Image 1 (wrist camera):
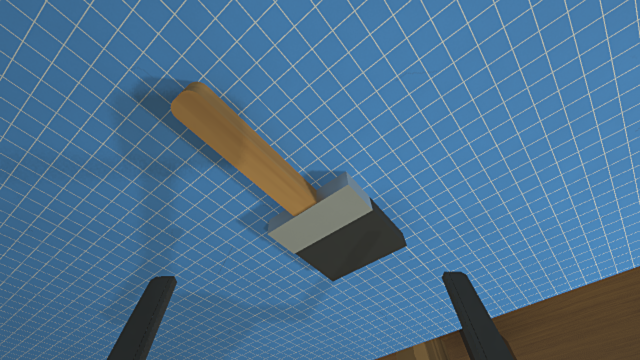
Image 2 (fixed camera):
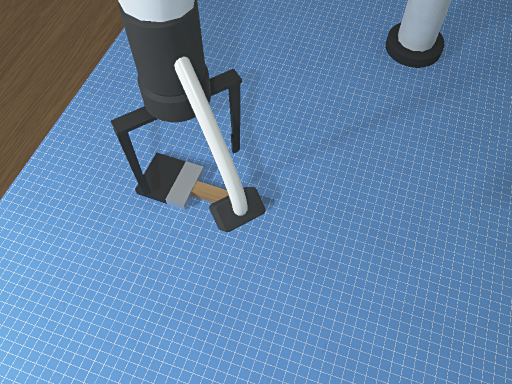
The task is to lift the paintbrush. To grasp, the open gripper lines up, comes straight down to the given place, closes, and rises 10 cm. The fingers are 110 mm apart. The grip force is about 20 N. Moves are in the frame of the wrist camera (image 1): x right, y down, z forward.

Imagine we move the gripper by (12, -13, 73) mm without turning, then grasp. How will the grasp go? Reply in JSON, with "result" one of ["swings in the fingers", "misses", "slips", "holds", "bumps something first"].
{"result": "holds"}
